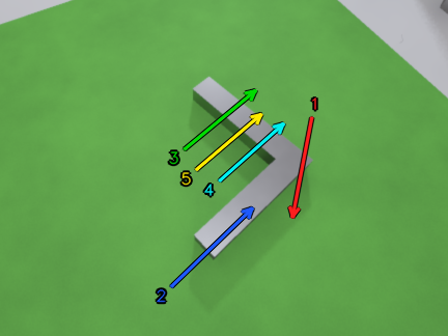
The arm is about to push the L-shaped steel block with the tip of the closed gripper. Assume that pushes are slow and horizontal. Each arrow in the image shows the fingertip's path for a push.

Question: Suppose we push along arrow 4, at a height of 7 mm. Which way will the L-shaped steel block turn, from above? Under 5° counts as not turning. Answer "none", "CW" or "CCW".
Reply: none
